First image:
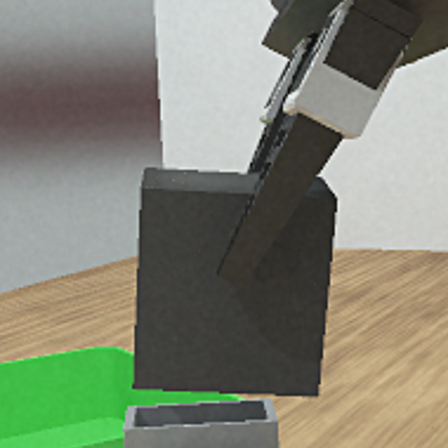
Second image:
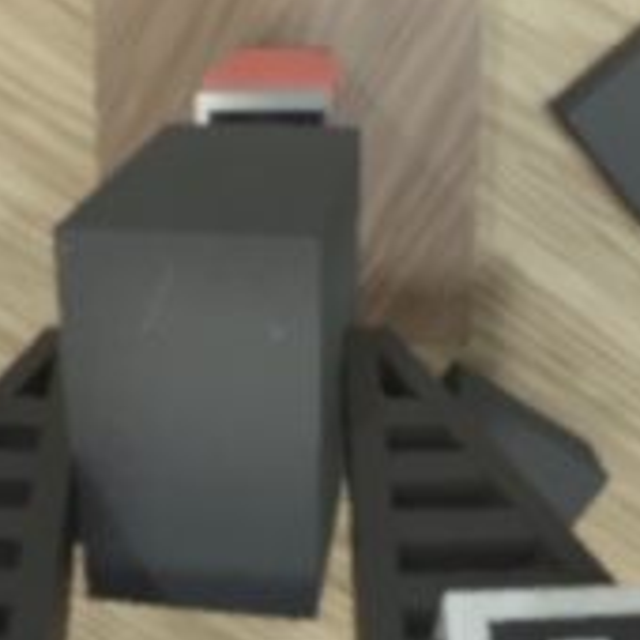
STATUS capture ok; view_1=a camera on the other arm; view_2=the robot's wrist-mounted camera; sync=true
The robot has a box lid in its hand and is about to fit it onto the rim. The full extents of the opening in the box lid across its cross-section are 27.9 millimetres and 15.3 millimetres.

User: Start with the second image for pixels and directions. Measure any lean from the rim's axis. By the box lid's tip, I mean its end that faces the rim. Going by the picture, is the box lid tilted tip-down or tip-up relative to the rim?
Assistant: tip-up
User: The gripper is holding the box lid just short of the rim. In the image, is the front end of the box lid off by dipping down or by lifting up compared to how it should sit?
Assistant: up
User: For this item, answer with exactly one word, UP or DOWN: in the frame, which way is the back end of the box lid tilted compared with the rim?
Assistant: DOWN
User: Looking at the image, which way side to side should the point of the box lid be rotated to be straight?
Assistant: Left
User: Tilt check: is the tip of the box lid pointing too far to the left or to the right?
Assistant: right
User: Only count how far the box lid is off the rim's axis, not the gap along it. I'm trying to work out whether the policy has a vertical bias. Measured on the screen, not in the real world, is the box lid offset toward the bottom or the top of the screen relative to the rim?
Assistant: Bottom
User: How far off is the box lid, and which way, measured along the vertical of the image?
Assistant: 5 mm toward the bottom
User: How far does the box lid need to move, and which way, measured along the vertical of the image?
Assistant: 5 mm toward the top
